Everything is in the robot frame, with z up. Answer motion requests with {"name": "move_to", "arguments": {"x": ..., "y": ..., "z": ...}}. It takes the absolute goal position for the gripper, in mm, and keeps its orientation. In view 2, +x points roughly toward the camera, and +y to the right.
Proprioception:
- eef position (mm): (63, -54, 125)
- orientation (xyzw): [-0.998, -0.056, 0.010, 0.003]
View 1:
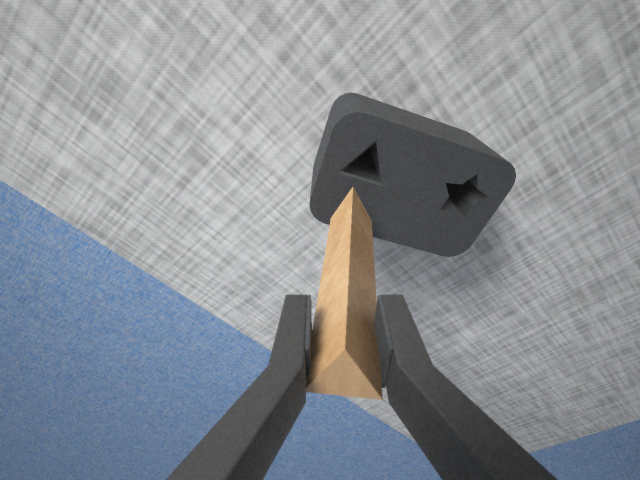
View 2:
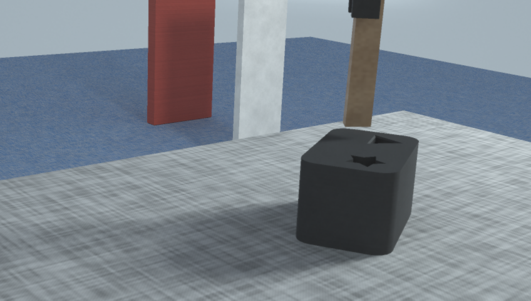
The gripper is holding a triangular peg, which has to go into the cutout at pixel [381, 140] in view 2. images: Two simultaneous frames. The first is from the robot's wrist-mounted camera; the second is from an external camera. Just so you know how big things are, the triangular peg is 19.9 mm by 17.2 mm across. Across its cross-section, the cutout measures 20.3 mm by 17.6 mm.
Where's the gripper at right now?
(63, -54, 125)

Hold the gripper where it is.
{"name": "move_to", "arguments": {"x": 63, "y": -54, "z": 125}}
